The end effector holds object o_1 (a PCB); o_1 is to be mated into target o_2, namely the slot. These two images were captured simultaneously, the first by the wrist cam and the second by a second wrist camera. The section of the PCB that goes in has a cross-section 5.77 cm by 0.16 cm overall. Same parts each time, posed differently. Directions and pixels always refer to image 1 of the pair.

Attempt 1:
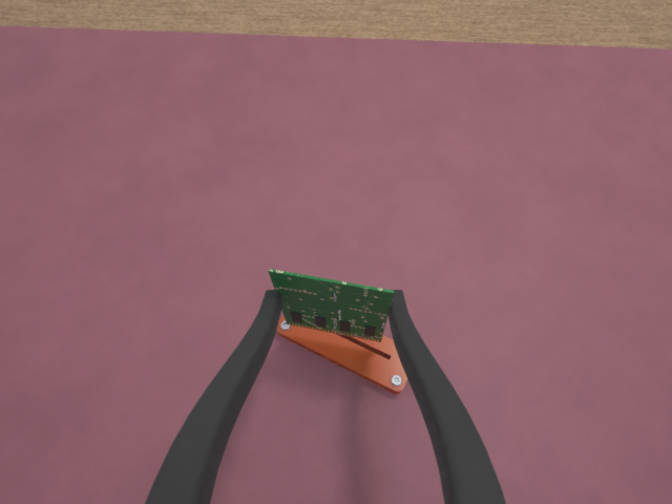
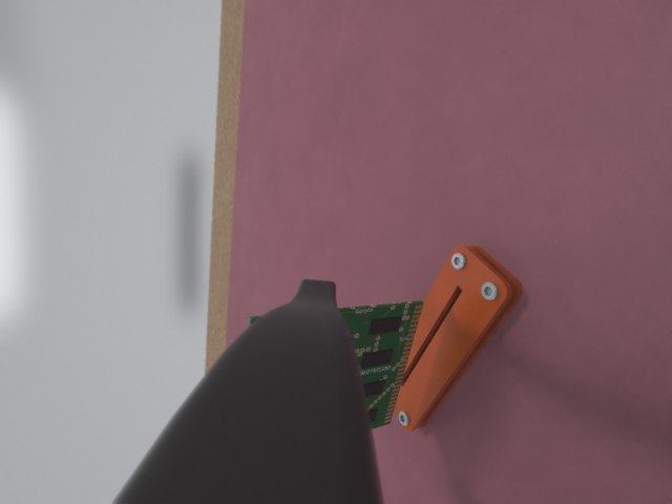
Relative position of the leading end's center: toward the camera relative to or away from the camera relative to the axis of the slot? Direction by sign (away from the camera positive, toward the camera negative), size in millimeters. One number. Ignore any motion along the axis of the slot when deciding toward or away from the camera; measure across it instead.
-0.9
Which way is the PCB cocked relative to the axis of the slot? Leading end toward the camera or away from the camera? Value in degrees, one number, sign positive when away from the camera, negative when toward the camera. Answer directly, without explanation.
0.0
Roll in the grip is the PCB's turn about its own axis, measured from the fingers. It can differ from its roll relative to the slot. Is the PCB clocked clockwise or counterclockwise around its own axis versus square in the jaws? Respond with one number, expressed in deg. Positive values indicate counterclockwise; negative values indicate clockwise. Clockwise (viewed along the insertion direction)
-11.2
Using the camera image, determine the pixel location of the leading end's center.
(333, 332)

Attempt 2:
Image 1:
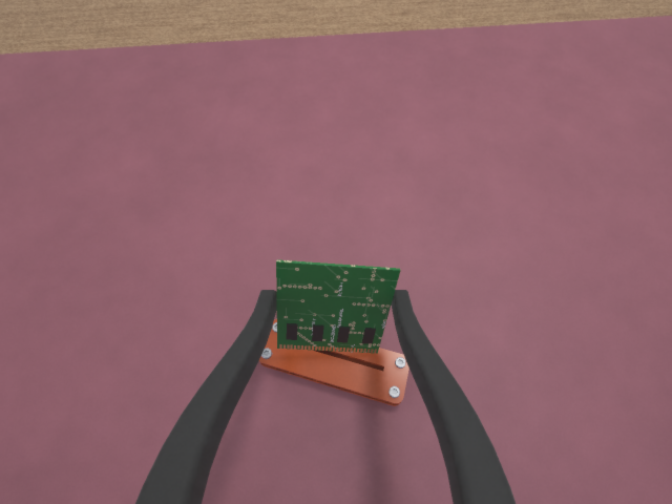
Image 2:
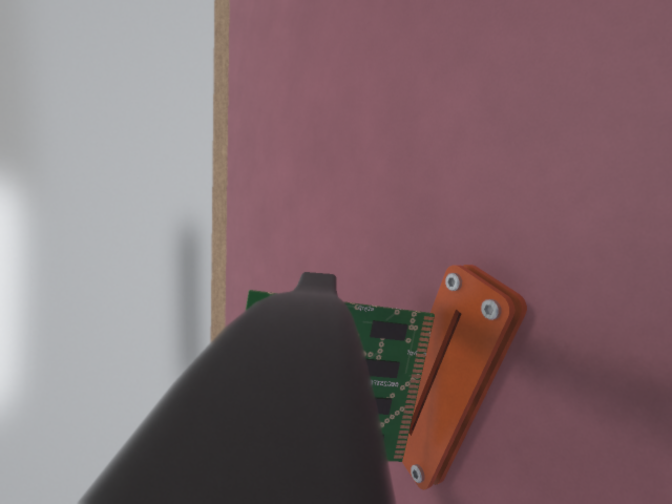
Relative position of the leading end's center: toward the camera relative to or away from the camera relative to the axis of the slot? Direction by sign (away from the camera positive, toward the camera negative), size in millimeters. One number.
1.3
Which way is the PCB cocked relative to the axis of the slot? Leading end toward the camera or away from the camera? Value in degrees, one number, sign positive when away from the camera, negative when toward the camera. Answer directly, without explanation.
-17.2
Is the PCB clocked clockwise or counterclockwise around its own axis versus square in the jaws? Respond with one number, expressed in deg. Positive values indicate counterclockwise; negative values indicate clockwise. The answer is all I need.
1.0
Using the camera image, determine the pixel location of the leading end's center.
(328, 349)
